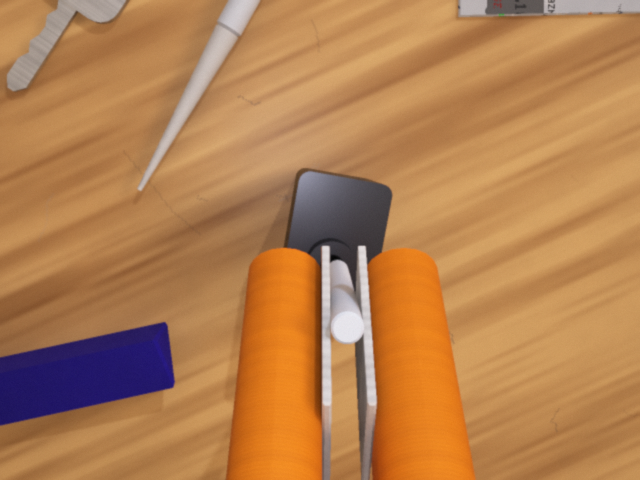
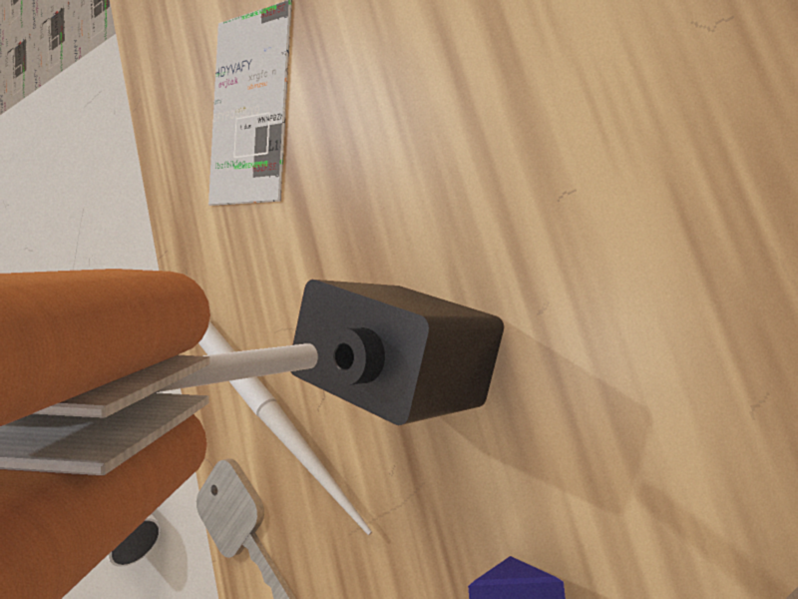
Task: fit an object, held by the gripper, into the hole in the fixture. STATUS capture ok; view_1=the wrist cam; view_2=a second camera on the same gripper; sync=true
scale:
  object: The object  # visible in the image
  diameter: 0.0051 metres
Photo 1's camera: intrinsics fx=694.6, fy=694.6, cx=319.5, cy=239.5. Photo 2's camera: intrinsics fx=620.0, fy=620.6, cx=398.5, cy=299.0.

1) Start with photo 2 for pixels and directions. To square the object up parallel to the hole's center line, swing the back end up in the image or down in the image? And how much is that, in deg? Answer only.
3° up
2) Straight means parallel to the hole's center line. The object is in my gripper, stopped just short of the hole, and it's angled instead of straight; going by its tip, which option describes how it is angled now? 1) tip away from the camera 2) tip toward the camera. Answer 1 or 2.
2
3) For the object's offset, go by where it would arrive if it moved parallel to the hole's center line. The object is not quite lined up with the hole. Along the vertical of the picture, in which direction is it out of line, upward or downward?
Upward
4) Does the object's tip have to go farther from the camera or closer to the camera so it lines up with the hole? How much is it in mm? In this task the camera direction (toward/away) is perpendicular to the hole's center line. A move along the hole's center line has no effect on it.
0.5 mm closer
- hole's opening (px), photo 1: [331, 266]
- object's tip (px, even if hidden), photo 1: [337, 270]
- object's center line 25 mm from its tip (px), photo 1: [340, 288]
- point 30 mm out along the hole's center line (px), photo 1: [342, 289]
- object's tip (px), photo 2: [310, 355]
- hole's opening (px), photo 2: [343, 356]
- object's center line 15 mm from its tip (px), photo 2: [252, 363]
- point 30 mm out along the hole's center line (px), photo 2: [234, 364]
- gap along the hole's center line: 9.8 mm
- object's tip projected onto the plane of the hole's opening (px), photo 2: [341, 353]
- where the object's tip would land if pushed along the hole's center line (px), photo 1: [334, 263]
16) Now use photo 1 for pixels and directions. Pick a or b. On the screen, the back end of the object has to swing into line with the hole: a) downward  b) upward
a
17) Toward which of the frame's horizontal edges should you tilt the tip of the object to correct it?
Toward the top edge
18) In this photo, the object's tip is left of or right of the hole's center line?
right
